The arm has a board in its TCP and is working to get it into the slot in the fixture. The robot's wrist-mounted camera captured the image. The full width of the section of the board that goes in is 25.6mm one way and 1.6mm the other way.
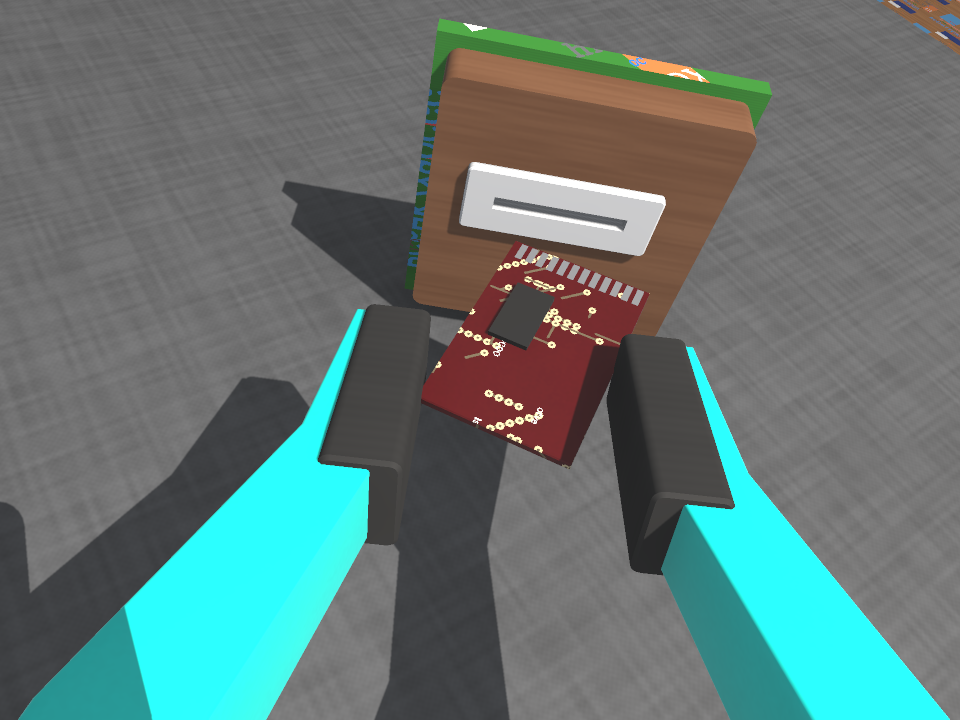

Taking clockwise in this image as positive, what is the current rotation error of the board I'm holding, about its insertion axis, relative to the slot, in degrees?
-4°
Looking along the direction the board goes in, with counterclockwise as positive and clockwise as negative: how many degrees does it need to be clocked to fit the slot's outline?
-4°
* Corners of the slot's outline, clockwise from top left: (494, 197), (627, 220), (623, 231), (492, 208)
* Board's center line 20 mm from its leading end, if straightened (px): (582, 355)
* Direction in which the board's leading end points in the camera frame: [0.43, -0.71, 0.56]
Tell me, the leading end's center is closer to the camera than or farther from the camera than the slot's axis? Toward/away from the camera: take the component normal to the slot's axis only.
Closer
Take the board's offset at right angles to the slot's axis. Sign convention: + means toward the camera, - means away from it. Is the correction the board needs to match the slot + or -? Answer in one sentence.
The correction is -.
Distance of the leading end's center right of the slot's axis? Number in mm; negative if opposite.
4.0
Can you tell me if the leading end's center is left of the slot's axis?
No
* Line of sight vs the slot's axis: 41°
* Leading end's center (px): (581, 268)
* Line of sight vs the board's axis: 47°
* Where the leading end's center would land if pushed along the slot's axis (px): (580, 194)
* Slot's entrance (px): (559, 214)
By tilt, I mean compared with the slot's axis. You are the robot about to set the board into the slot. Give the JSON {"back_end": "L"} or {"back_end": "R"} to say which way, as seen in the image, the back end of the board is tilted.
{"back_end": "L"}
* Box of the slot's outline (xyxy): [492, 197, 627, 231]
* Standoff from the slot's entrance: 20.5 mm
